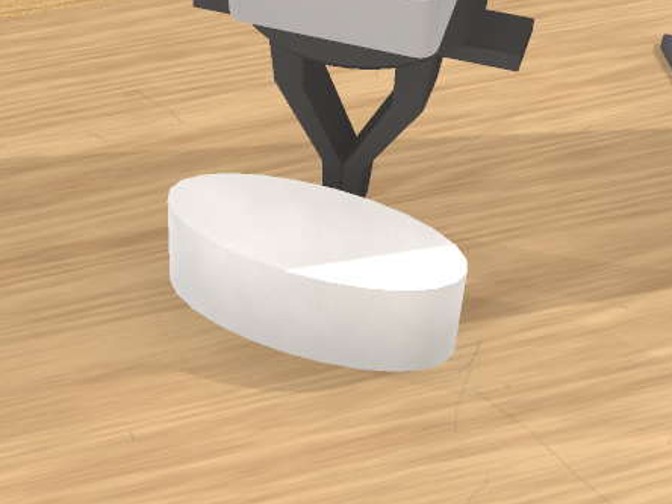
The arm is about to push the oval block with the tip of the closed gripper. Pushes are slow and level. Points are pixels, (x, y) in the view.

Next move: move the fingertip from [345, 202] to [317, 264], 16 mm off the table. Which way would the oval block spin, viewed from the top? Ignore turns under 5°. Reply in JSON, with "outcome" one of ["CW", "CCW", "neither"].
{"outcome": "neither"}
